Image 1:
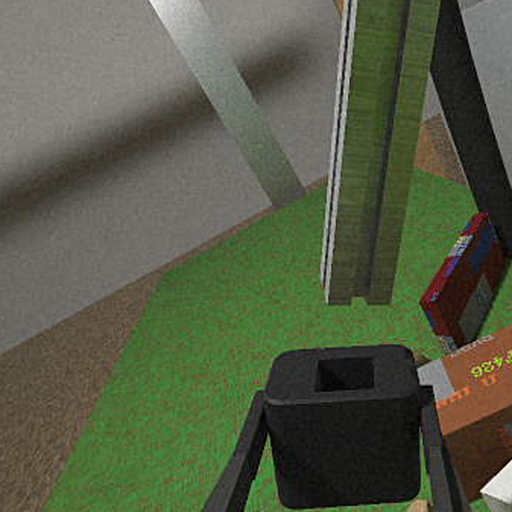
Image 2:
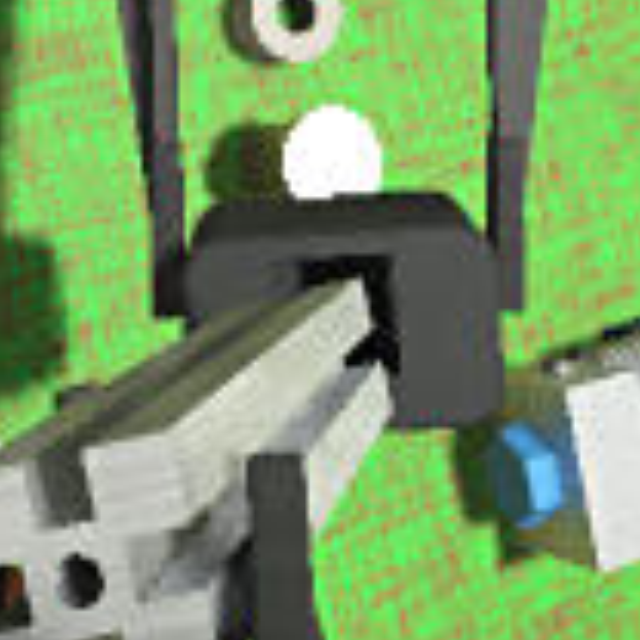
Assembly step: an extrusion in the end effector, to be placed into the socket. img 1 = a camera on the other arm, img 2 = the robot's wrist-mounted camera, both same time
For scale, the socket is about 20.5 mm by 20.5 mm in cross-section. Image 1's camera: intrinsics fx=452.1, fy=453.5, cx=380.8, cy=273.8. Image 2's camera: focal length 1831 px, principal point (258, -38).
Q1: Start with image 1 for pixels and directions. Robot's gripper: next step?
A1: Swing the extrusion's rear end 9.3° left and 5.3° farther from the camera, pivoting on its tip. Turn it 10.8° clockwise, as seen from its rear end. Move the extrusion 0.0048 m left and 0.0007 m farther from the camera. Then push it straight in.
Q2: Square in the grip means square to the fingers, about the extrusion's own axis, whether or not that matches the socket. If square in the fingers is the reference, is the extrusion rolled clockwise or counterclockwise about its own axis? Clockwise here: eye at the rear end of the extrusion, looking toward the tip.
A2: counterclockwise
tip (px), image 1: (353, 290)
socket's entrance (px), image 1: (345, 373)
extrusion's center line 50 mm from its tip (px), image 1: (372, 134)
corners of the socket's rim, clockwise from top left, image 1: (318, 359), (372, 356), (375, 388), (313, 392)
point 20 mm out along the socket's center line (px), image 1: (341, 323)
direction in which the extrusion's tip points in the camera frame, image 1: [-0.14, 0.89, 0.43]
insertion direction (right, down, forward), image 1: [0.04, 0.93, 0.36]
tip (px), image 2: (312, 358)
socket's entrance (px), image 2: (335, 317)
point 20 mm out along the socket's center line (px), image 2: (340, 342)
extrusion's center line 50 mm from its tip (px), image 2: (253, 414)
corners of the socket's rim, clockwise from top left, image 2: (271, 260), (393, 252), (400, 375), (278, 383)
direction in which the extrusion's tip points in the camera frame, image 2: [0.17, 0.07, 0.98]
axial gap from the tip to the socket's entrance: 0.0320 m
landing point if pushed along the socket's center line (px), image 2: (307, 317)
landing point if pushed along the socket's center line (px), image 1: (358, 373)
